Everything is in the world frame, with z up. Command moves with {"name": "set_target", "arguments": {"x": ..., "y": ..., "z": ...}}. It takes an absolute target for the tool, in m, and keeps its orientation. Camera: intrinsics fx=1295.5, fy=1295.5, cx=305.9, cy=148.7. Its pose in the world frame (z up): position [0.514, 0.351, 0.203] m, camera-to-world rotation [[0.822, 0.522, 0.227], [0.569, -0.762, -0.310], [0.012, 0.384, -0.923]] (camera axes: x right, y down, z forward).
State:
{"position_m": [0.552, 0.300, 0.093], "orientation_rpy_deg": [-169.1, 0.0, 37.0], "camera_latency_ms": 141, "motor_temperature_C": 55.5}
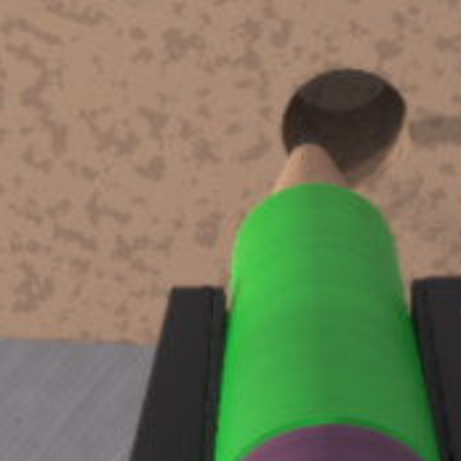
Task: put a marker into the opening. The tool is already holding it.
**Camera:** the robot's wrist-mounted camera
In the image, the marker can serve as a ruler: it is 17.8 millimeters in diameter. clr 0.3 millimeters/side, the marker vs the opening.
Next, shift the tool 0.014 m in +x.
{"name": "set_target", "arguments": {"x": 0.566, "y": 0.300, "z": 0.093}}
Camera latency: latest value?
141 ms
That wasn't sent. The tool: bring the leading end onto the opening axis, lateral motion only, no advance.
{"name": "set_target", "arguments": {"x": 0.556, "y": 0.303, "z": 0.093}}
